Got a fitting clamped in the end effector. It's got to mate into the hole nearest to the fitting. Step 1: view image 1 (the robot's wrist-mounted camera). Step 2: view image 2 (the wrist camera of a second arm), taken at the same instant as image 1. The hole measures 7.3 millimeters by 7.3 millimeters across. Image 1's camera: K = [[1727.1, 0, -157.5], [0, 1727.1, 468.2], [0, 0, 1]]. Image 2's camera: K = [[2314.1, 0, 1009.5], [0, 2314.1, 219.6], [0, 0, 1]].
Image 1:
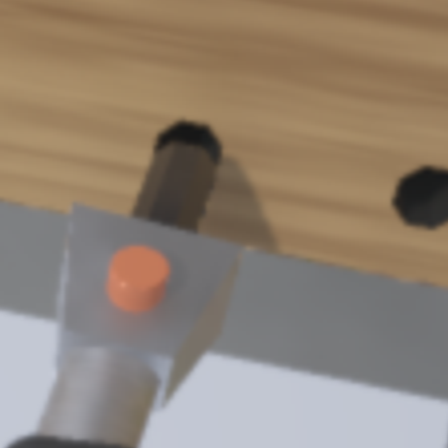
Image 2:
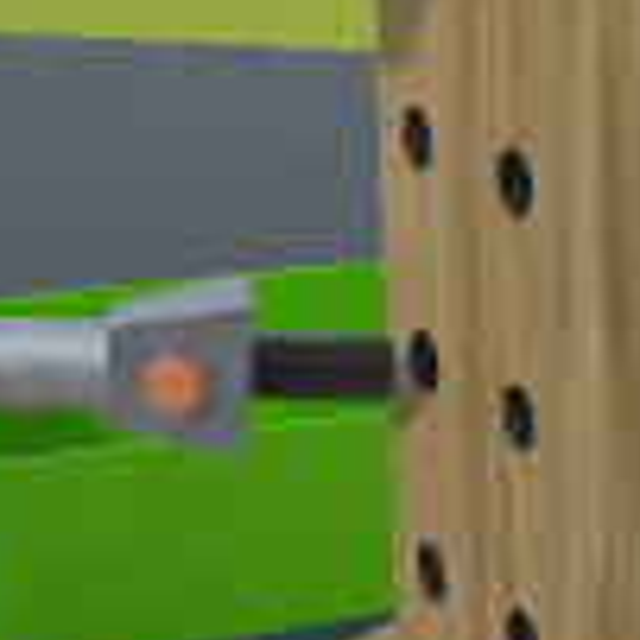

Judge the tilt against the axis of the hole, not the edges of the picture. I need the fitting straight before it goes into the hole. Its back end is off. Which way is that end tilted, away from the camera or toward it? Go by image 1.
Away from the camera.
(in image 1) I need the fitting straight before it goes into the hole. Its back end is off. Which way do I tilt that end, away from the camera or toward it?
Toward the camera.
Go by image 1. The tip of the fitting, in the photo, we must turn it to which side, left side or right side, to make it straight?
left
